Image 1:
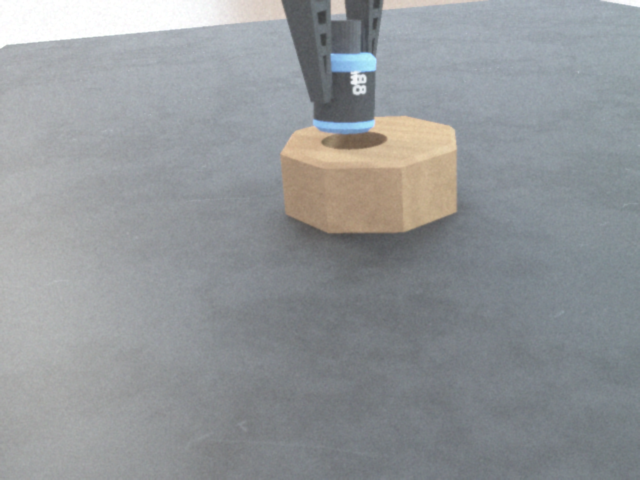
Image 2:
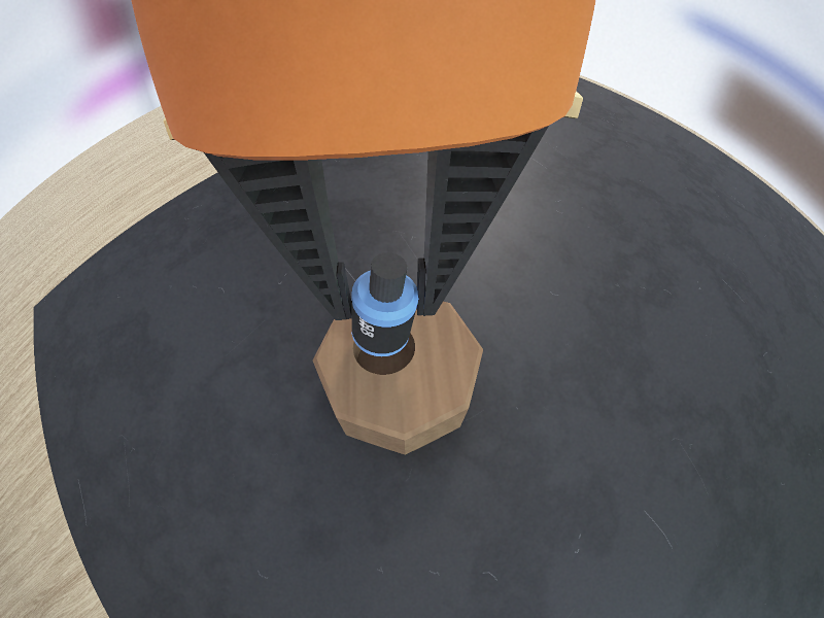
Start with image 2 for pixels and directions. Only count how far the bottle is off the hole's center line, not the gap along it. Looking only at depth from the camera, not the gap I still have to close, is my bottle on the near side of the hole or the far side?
It's on the far side.
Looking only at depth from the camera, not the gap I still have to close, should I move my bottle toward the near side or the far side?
Toward the near side.
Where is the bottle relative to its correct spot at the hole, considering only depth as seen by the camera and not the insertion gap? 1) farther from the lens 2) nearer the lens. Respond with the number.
1
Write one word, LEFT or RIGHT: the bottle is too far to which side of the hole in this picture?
LEFT
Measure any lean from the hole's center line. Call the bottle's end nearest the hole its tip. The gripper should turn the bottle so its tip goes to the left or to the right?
So the tip goes to the right.
